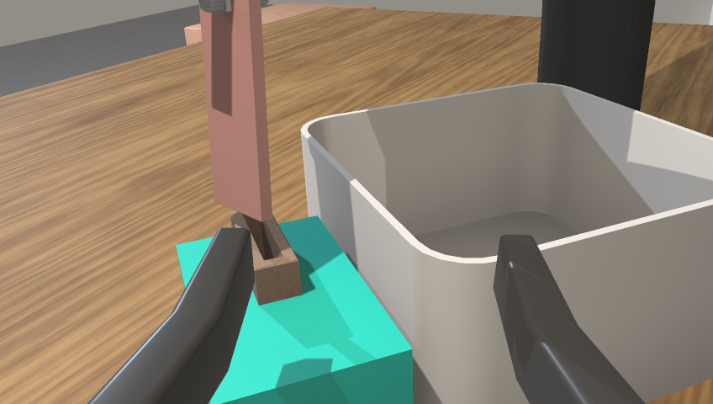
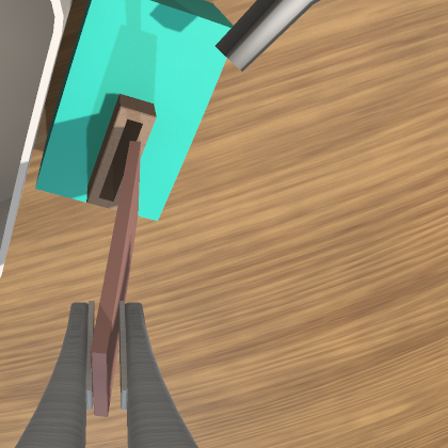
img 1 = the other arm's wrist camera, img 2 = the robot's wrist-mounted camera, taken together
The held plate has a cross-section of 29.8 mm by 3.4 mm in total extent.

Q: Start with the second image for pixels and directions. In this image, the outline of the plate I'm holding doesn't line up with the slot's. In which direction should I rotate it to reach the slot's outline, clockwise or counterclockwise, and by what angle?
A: Clockwise, 17°.

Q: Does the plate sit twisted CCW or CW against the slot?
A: It sits twisted 17° CCW.

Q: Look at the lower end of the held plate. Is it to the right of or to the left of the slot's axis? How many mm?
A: right, 4 mm

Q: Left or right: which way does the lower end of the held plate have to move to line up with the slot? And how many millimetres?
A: left, 4 mm

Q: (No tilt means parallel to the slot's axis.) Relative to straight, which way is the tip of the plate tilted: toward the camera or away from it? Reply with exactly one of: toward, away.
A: toward

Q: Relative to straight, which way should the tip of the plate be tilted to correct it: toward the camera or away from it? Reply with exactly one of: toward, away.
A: away

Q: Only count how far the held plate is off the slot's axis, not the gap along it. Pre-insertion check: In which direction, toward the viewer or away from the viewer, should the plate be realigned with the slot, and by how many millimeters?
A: Toward the viewer, 2 mm

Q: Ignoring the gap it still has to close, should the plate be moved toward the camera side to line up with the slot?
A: Yes
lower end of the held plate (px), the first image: (241, 210)
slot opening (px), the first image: (261, 233)
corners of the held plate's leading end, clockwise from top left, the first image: (214, 201), (224, 199), (272, 220), (261, 222)
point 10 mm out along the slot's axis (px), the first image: (257, 203)
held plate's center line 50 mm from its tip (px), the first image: (229, 33)
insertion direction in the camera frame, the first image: [0.05, 0.90, 0.42]
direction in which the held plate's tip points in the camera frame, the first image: [0.02, 0.97, 0.25]
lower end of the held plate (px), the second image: (134, 178)
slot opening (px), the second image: (120, 162)
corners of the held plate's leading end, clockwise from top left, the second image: (130, 140), (140, 141), (138, 213), (128, 212)
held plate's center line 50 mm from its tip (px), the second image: (115, 296)
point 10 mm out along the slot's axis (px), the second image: (120, 176)
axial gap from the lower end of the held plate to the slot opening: 9 mm
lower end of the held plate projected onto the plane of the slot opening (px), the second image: (133, 165)
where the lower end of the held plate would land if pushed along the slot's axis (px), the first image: (245, 236)

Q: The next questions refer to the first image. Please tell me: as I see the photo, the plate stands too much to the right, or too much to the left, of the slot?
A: Too much to the left

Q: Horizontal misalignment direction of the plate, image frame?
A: left

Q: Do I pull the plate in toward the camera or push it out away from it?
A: Push it out away from the camera, 1 mm.

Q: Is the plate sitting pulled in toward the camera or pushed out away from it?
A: Pulled in toward the camera, 1 mm.

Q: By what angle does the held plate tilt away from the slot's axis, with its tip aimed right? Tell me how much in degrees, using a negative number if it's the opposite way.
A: -4

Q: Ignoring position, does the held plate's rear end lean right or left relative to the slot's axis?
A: right
